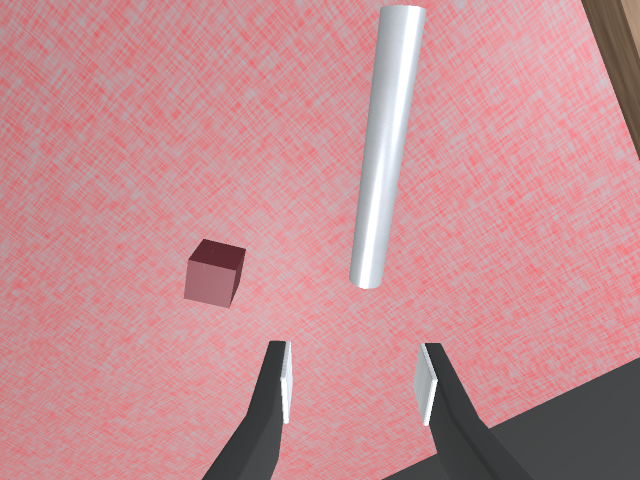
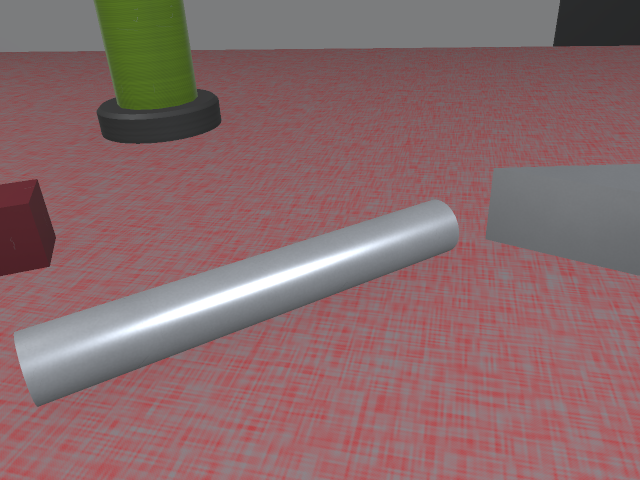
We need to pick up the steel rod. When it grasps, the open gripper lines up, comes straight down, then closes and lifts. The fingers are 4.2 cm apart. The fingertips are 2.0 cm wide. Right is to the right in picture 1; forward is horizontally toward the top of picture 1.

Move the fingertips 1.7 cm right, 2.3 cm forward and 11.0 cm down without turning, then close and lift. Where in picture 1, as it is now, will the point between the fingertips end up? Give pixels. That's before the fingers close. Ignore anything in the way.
(370, 196)

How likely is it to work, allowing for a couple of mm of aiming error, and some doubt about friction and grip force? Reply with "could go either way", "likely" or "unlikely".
likely

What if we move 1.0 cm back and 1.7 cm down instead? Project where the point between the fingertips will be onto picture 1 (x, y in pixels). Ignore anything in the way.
(349, 351)

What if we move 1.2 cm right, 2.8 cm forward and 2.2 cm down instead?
(387, 261)

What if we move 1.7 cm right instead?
(405, 364)

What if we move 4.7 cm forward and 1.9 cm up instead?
(367, 276)
